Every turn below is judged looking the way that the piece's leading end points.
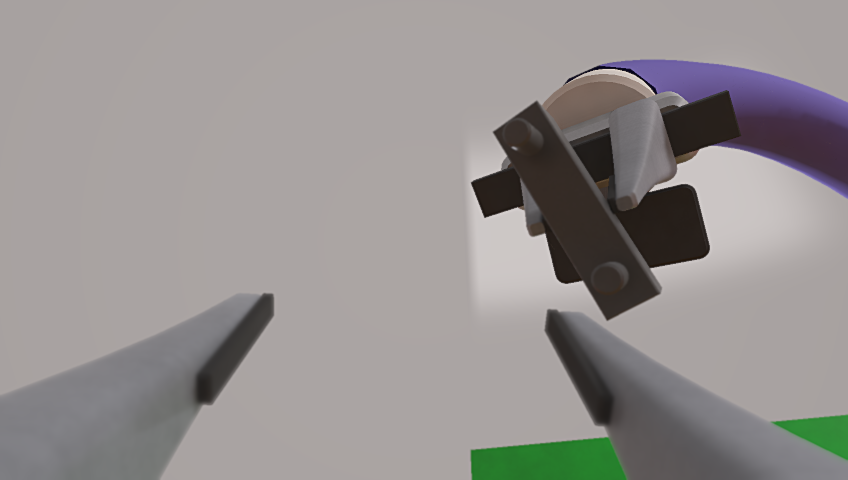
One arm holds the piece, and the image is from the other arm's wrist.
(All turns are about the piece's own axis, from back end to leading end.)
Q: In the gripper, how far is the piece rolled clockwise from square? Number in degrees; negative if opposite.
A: 15
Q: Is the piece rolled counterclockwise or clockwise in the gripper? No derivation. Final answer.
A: Clockwise
